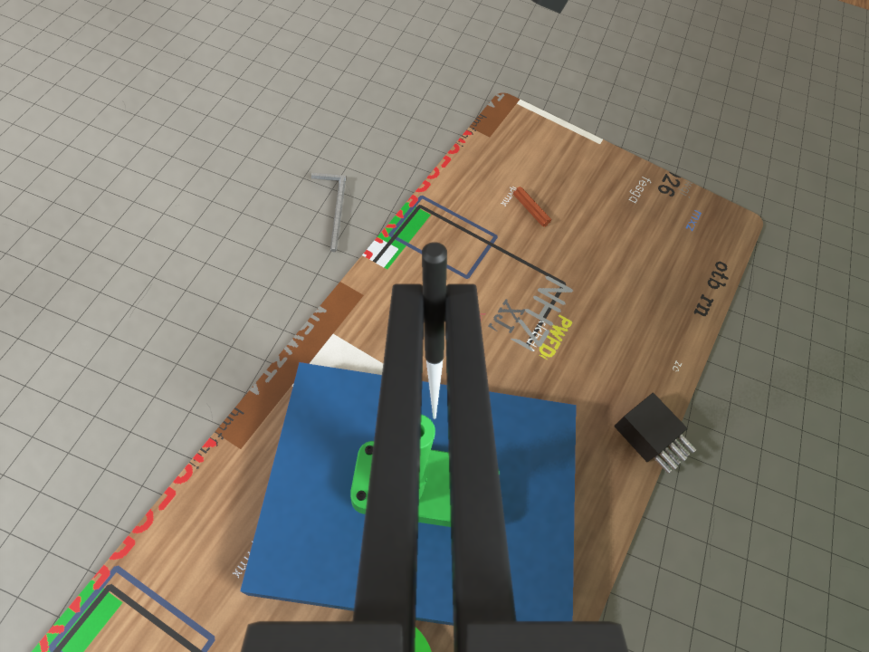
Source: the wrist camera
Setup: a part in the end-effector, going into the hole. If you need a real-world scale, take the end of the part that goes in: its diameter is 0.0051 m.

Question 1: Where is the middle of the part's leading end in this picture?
[434, 417]
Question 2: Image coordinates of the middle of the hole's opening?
[417, 430]
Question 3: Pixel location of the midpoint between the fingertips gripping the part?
[434, 305]
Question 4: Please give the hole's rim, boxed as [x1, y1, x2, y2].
[409, 423, 424, 438]
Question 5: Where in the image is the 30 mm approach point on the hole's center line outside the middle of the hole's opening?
[423, 400]
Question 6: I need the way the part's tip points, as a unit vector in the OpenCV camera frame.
[0.00, 0.46, 0.89]
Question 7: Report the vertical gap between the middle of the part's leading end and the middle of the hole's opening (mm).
0.2 mm
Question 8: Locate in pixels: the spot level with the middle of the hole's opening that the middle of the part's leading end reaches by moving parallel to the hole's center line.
[434, 417]
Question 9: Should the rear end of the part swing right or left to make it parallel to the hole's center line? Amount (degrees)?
Right, 5°
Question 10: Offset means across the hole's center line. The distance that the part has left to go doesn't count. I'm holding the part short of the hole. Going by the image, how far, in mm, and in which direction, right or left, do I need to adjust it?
5.1 mm, left
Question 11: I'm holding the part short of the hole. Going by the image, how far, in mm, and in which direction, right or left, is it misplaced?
5.1 mm, right
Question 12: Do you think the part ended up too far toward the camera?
No
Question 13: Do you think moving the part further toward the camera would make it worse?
No
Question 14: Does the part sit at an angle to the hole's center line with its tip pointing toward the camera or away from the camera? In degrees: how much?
Away, 2°
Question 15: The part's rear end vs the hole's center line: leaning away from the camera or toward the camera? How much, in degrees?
Toward, 2°
